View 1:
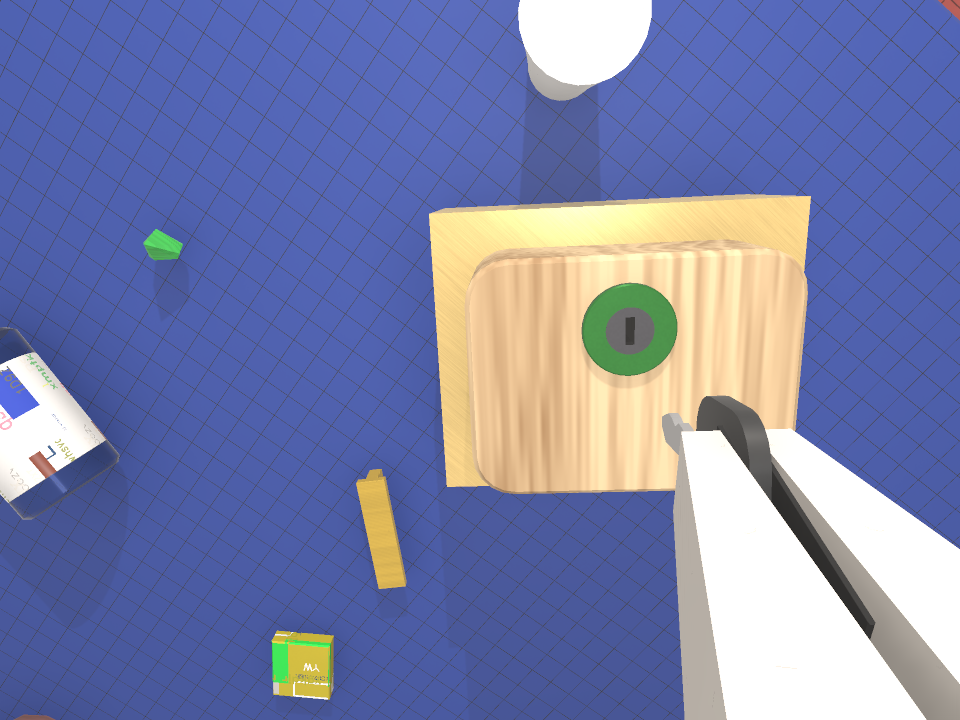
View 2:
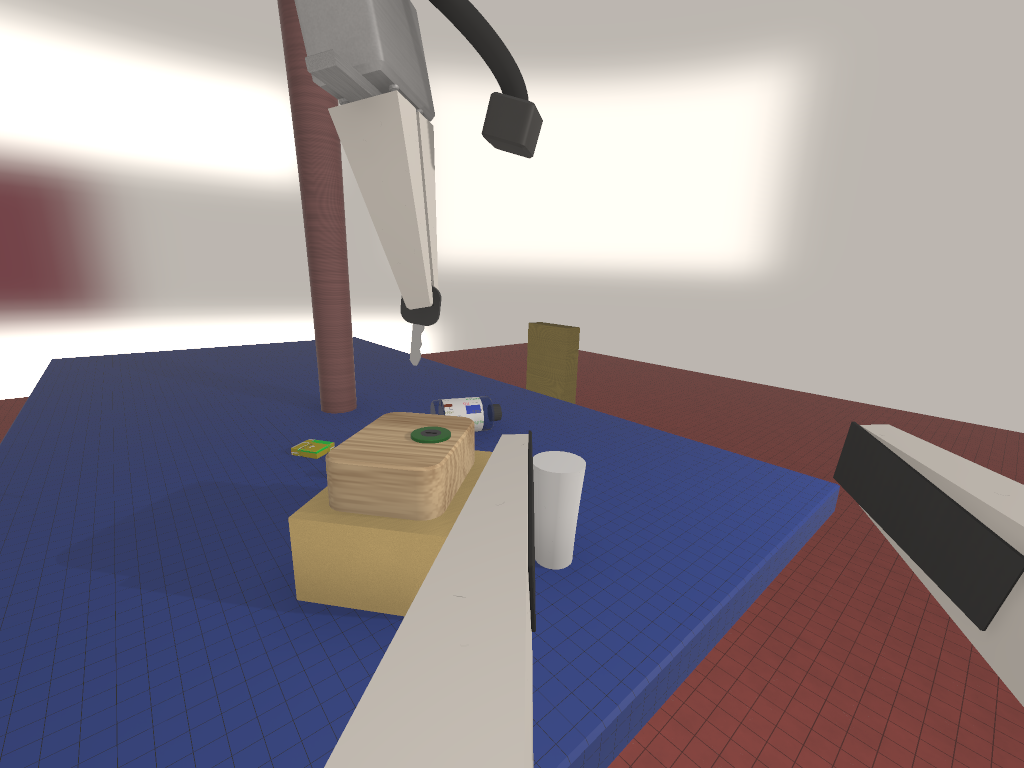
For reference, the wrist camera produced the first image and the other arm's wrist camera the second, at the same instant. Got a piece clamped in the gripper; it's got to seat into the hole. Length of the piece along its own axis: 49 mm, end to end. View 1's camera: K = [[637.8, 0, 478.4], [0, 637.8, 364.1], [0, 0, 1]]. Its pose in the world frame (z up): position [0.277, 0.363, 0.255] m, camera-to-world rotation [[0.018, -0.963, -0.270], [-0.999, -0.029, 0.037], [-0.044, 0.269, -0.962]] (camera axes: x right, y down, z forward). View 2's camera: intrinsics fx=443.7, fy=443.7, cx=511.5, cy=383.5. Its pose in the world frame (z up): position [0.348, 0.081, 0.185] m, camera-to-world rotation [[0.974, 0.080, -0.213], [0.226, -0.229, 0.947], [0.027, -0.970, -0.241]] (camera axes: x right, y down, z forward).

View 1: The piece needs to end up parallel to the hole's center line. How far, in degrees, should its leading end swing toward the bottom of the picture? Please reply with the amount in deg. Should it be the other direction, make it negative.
-7
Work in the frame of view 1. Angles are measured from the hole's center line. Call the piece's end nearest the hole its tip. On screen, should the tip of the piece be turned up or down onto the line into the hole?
up
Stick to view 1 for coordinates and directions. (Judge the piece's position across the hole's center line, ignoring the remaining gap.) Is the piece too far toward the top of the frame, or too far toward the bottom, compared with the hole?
Too far toward the bottom
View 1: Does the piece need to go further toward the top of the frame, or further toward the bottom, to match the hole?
Further toward the top
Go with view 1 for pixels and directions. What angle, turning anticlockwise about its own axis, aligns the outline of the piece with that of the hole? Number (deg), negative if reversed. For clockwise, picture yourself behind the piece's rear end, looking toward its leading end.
0
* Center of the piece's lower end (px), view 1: (666, 421)
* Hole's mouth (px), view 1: (630, 331)
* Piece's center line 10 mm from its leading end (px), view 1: (679, 433)
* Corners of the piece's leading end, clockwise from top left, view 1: (662, 416), (671, 416), (671, 426), (662, 426)
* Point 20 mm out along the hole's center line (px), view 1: (645, 349)
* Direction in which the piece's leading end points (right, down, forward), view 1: [0.04, -0.15, 0.99]
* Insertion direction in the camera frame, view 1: [0.04, -0.27, 0.96]
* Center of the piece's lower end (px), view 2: (415, 365)
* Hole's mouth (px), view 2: (430, 432)
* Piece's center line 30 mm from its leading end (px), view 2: (419, 316)
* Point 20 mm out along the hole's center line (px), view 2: (430, 402)
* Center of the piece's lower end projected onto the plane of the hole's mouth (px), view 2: (416, 431)
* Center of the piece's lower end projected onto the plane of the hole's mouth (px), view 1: (628, 364)
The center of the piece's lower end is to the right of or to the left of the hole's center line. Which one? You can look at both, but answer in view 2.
Left
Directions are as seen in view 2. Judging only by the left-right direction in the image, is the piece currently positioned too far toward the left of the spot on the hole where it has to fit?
Yes
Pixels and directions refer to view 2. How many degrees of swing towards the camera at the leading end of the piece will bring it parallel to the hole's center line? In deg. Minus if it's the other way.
+3
